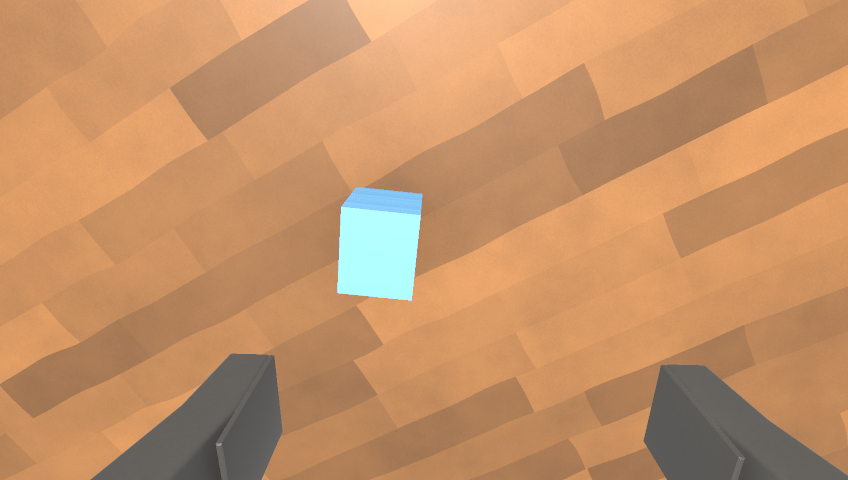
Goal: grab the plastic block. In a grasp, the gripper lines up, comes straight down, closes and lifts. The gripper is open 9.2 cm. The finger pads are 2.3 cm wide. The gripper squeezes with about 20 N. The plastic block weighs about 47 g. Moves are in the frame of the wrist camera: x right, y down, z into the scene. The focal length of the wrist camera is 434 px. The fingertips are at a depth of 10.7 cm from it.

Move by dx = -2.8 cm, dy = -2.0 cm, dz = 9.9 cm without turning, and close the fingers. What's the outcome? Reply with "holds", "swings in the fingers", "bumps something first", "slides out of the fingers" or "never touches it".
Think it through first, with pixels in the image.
Open fingertips: [289, 277] and [482, 281]
Their height above the table: 2.4 cm
Way in: clear.
The fingers overlap it by 1.6 cm from their tips.
Width at the pads: 3.3 cm
Once gripped, the pads press on it head-on.
Weight: about 47 g
Center of mass: [382, 240], 1.6 cm horizontally from the middle of where it's gripped
The pads can hold that.
Answer: holds

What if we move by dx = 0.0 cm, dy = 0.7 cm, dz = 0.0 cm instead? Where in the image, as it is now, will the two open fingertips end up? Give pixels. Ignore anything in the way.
[278, 423] and [651, 433]

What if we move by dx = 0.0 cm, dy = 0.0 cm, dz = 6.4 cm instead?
[333, 336] and [566, 342]

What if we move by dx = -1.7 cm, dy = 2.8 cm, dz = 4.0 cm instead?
[268, 434] and [538, 441]
